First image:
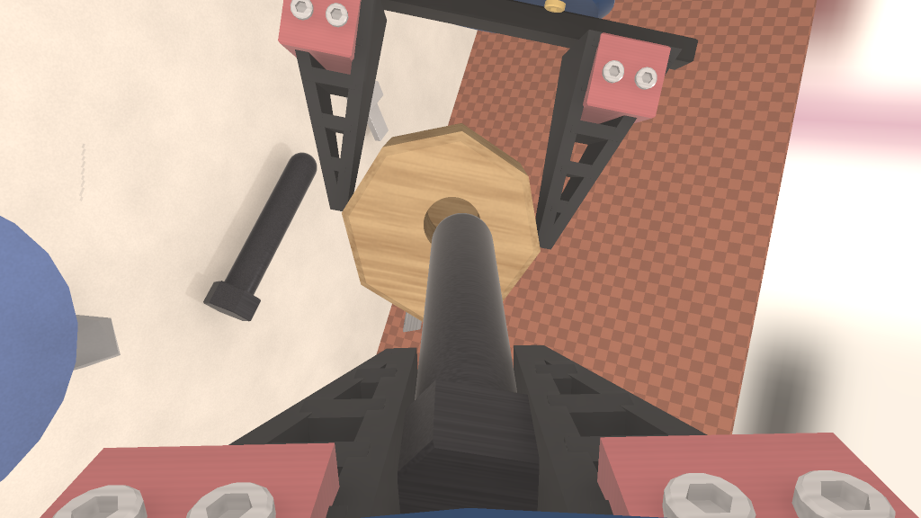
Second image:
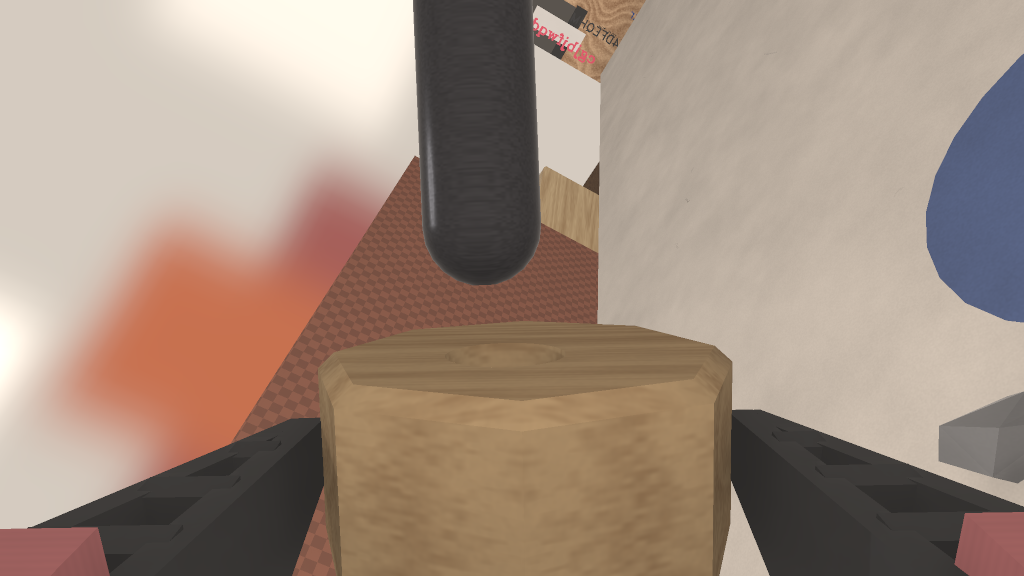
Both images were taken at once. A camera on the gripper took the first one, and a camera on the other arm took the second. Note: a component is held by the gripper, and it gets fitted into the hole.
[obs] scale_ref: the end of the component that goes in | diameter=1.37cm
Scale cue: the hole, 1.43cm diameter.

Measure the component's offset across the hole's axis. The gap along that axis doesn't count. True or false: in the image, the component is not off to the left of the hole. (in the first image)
True
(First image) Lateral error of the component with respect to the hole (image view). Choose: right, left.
Right
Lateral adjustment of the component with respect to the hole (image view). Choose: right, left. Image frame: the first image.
Left
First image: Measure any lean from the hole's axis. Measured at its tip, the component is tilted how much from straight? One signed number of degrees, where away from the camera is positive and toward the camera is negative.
-5°
